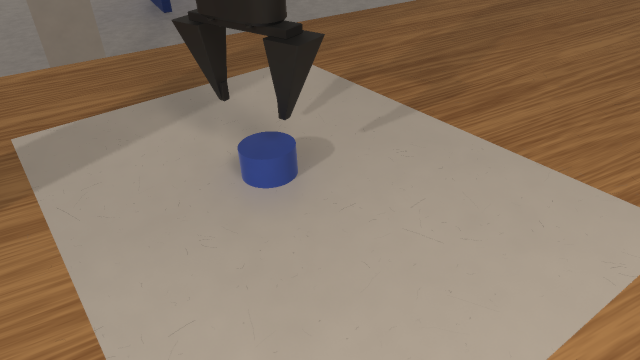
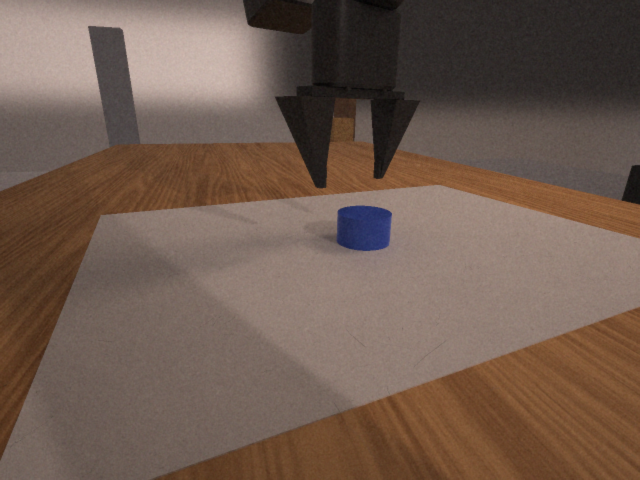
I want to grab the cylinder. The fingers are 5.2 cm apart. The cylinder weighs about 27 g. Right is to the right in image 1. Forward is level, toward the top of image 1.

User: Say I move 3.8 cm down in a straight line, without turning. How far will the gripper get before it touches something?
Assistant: About 2.5 cm
